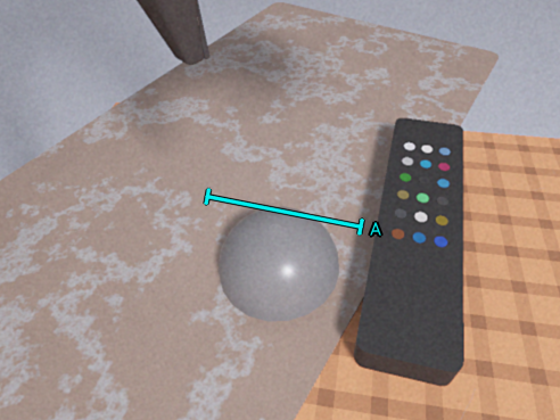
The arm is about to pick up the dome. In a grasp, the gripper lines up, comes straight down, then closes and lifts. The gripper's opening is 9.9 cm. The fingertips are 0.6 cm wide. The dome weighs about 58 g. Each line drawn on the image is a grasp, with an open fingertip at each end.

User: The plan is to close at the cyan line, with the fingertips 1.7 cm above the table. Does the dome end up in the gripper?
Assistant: No
